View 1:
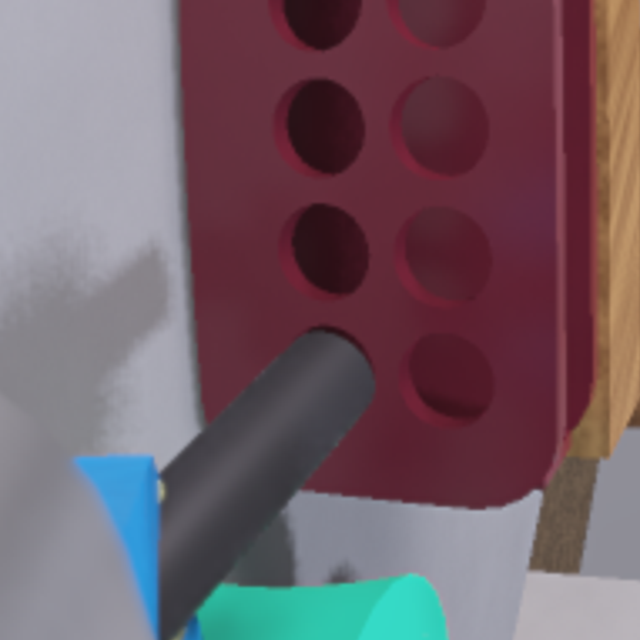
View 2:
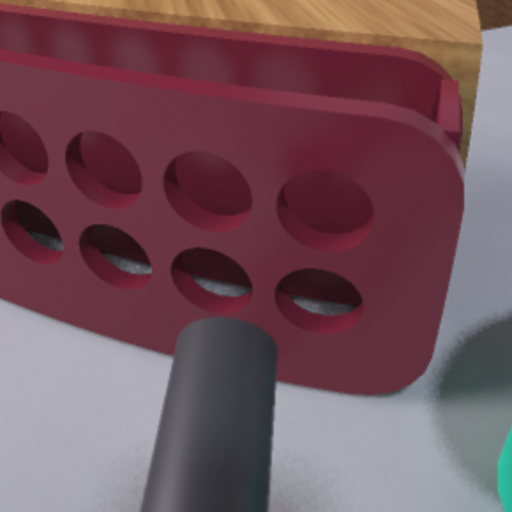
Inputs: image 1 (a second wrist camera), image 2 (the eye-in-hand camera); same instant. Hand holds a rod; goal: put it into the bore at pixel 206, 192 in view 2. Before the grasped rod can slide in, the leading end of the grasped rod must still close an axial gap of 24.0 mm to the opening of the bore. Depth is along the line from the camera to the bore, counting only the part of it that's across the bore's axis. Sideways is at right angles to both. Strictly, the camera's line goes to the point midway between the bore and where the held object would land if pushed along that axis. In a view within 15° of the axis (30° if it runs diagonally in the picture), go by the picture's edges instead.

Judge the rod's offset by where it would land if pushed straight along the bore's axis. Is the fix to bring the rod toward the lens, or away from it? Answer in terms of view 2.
Toward the lens, 2.6 mm.

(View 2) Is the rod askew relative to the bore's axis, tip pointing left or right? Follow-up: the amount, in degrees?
13.0° left

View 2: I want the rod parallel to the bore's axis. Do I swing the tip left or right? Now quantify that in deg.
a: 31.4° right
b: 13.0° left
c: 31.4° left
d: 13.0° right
d

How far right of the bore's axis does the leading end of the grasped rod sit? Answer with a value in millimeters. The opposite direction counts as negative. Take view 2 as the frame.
13.7

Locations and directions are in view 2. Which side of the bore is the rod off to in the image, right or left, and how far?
Right, 13.7 mm
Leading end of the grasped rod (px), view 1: x=329, y=375
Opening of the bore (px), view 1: x=442, y=257
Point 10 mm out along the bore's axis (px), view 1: x=419, y=271
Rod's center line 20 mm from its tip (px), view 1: x=255, y=456
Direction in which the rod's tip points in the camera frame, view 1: [0.33, -0.36, 0.88]
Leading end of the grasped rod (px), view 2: x=227, y=349
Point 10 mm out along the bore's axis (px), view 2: x=182, y=227
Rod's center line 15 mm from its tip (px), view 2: x=214, y=445
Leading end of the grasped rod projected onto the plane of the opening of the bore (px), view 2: x=276, y=245
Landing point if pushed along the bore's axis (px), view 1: x=393, y=330
